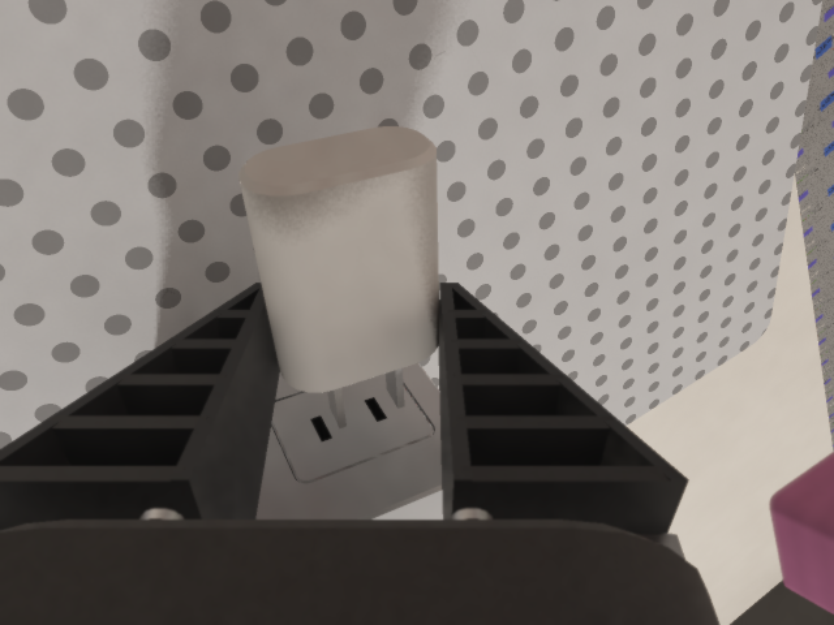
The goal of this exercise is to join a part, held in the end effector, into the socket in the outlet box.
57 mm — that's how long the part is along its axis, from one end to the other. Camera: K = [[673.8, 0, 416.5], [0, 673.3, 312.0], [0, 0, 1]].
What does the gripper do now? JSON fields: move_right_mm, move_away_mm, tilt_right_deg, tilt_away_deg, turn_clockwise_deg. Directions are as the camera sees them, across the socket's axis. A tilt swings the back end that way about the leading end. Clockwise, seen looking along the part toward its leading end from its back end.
{"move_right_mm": -4.1, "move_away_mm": 3.7, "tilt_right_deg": 2, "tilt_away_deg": 0, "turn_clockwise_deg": -3}

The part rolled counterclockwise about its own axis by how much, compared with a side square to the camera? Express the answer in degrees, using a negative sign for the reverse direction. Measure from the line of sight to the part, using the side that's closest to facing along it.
16.0

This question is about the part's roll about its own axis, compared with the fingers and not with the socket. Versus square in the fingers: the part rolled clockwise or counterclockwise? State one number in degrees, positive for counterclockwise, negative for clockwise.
23.9

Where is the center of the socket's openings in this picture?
(348, 418)

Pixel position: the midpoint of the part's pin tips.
(367, 408)

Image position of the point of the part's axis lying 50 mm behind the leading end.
(343, 192)

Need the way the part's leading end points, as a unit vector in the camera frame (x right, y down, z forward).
[0.03, 0.79, 0.61]

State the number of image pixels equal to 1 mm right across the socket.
4.6

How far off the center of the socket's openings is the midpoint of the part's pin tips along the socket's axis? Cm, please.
0.64 cm

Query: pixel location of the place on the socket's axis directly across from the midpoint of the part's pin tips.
(347, 397)

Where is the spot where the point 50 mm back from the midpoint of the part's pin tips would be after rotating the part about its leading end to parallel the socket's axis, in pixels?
(354, 192)

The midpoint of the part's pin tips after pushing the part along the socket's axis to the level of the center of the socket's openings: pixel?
(368, 429)
